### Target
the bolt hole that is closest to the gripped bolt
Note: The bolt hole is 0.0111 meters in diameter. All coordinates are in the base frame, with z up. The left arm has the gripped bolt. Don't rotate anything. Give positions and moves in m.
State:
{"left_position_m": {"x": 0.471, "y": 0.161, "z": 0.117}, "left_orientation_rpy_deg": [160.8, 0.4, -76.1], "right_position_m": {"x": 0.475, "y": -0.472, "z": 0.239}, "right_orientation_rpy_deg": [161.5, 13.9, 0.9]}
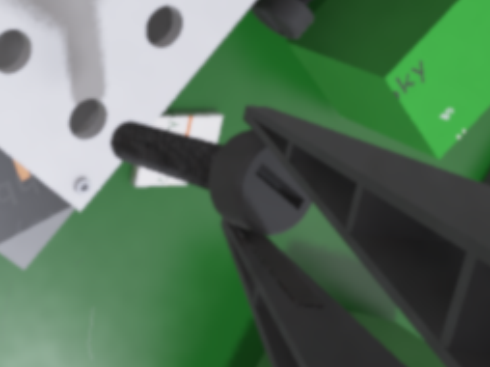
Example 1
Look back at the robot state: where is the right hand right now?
{"x": 0.475, "y": -0.472, "z": 0.239}
